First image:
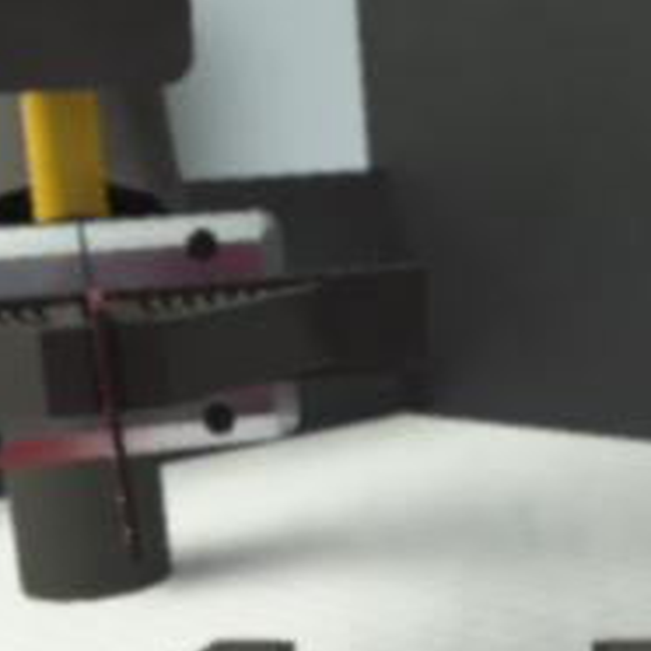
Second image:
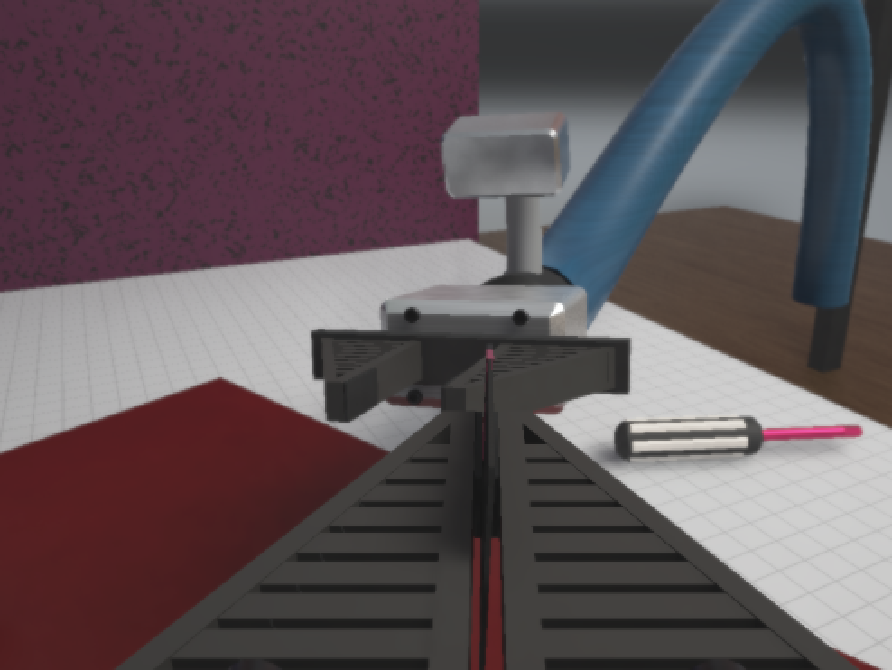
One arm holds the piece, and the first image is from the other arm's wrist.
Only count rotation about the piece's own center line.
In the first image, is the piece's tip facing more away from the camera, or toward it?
Toward
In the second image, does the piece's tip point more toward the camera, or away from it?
Away
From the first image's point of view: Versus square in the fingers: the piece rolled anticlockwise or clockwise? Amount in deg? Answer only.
3° anticlockwise
